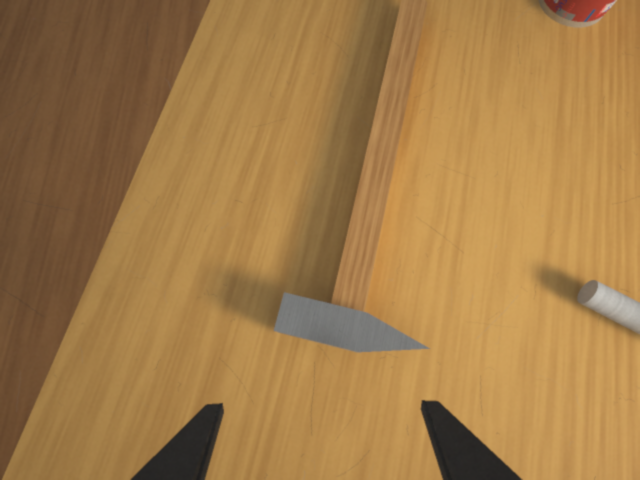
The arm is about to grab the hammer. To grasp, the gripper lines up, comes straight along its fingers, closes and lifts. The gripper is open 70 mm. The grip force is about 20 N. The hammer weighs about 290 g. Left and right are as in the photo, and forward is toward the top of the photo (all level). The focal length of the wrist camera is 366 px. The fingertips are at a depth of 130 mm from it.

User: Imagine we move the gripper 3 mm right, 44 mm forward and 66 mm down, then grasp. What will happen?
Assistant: It slips out of the fingers as they lift.
